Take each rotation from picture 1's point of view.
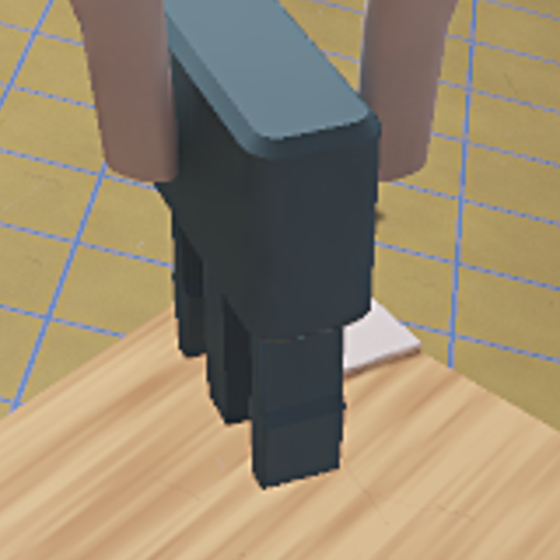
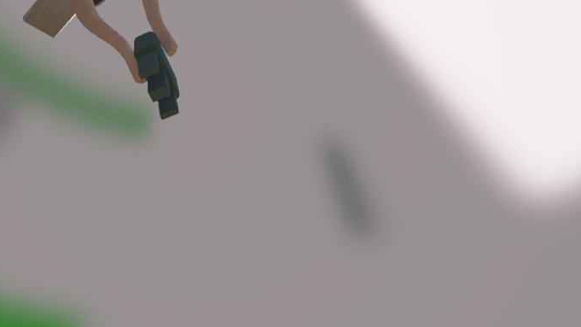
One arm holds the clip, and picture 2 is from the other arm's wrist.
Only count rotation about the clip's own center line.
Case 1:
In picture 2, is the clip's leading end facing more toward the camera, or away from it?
toward
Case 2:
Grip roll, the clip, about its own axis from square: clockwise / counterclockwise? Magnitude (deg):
21.9° counterclockwise
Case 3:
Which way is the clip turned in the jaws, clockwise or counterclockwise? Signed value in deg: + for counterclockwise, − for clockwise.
21.9
